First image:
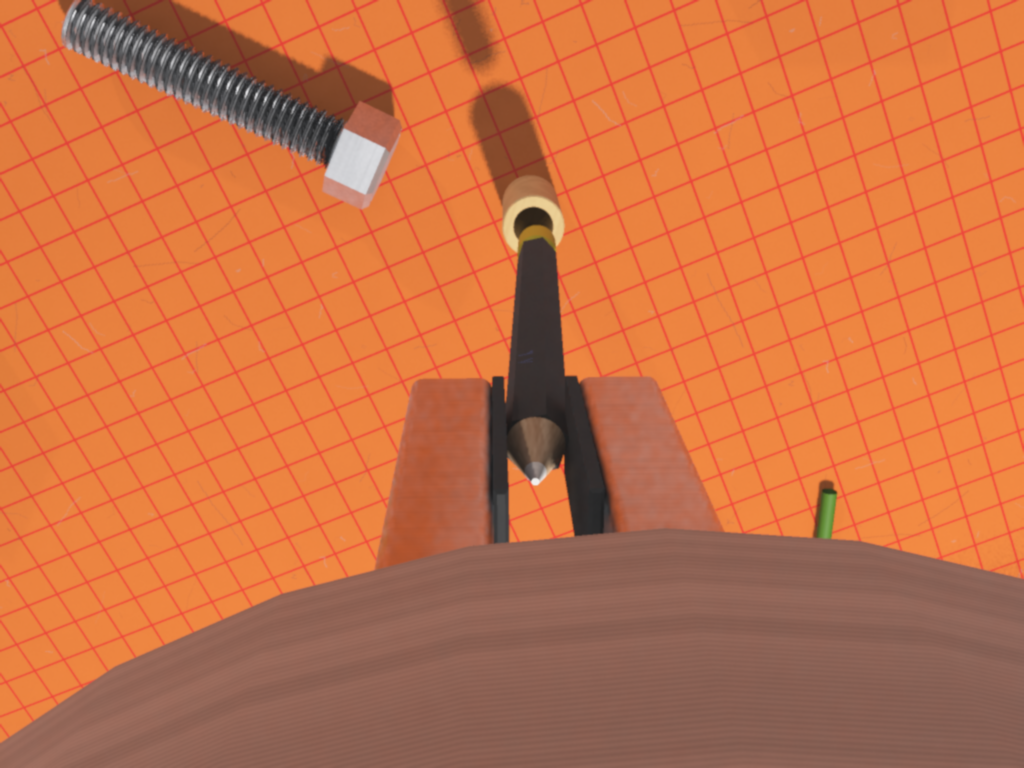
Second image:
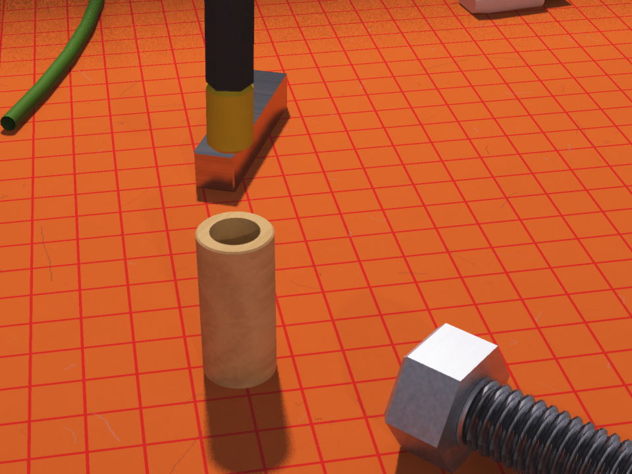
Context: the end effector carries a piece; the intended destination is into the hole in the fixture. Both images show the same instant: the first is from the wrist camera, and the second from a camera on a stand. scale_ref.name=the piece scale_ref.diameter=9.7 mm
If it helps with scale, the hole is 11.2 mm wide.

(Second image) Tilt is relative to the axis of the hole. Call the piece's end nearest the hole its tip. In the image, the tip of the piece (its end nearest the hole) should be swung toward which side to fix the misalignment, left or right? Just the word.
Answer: right

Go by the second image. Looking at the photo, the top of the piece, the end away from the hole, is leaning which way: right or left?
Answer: right

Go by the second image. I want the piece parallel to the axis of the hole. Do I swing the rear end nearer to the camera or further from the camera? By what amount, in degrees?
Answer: 0 deg
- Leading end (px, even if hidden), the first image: [536, 243]
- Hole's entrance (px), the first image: [533, 226]
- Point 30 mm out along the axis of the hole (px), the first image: [536, 250]
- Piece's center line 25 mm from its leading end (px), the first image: [536, 265]
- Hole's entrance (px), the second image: [234, 231]
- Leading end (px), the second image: [229, 144]
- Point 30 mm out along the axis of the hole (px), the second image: [230, 106]
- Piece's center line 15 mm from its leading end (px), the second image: [229, 79]
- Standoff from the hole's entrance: 21 mm
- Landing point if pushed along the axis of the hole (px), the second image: [233, 230]
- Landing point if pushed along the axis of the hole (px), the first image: [534, 226]

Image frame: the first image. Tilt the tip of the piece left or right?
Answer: Left

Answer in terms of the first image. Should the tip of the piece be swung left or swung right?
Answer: It should be swung left.
